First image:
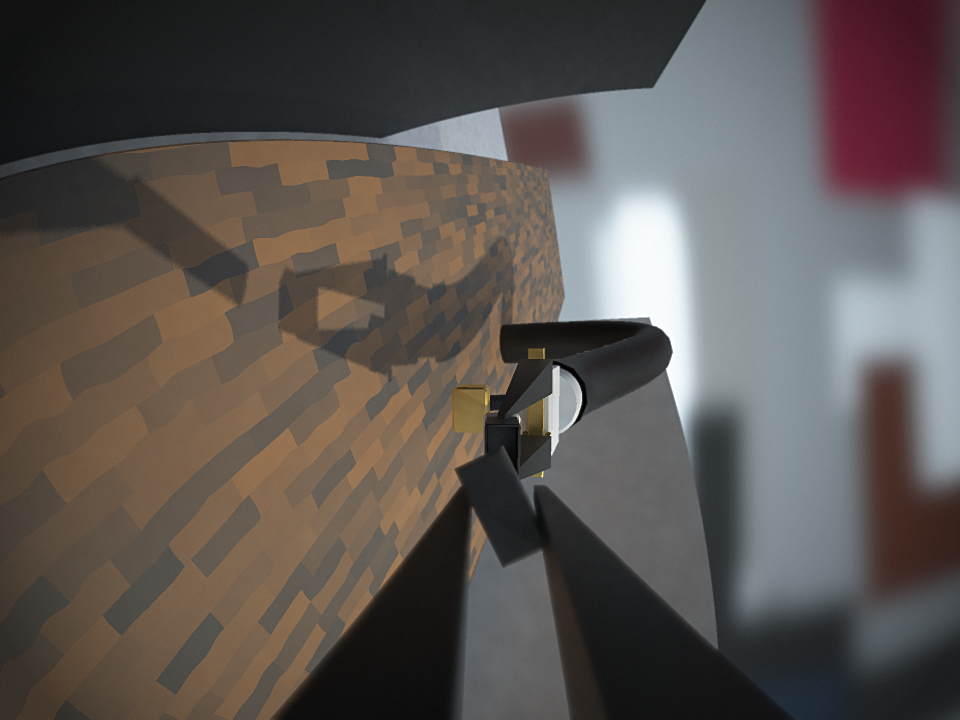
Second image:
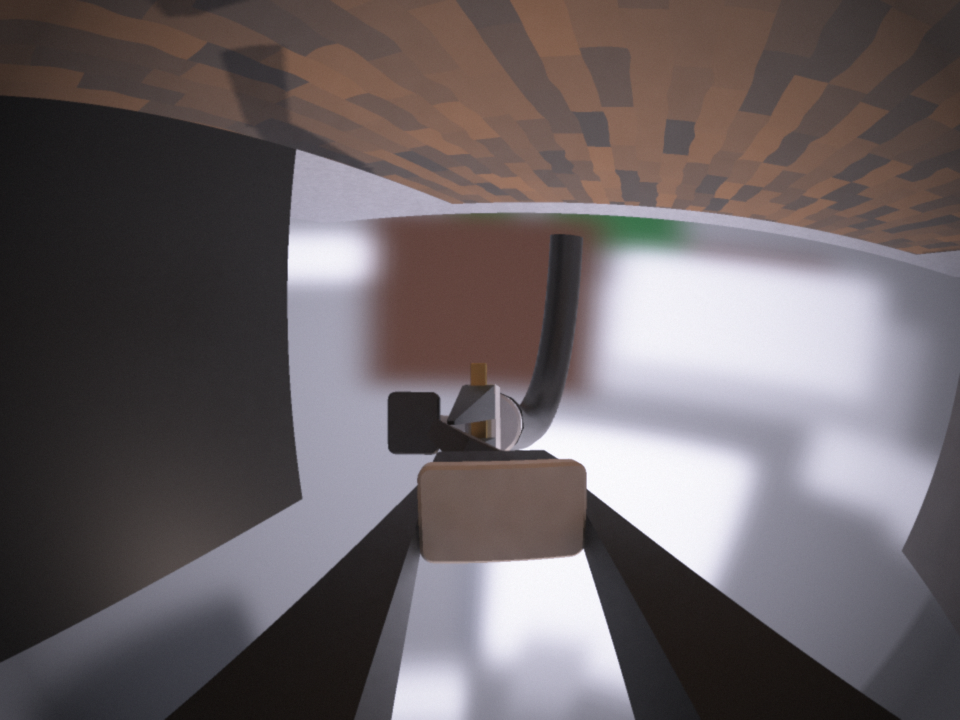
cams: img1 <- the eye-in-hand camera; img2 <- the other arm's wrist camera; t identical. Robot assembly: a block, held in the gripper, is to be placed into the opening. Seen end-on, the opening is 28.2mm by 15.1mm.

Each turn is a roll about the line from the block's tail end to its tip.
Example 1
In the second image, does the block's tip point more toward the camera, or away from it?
toward
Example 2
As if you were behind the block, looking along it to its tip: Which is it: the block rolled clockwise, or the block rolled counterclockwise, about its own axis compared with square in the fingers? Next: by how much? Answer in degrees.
26 degrees counterclockwise
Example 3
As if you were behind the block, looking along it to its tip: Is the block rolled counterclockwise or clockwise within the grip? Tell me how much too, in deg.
26 degrees counterclockwise
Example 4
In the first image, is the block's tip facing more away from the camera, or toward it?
away
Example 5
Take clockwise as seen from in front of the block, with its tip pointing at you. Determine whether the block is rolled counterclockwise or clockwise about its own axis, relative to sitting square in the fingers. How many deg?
26 degrees clockwise
